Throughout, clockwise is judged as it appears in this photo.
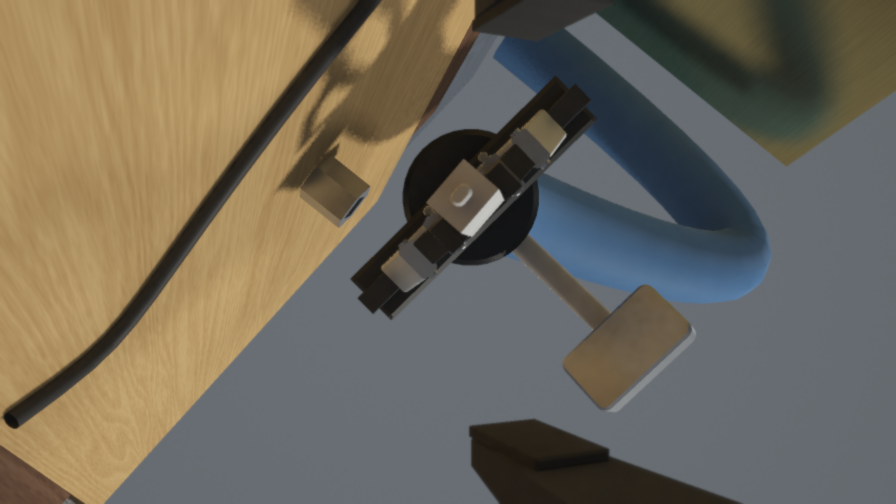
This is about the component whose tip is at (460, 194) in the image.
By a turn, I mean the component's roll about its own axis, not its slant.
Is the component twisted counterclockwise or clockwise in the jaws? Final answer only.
counterclockwise
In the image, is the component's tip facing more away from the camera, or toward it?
toward
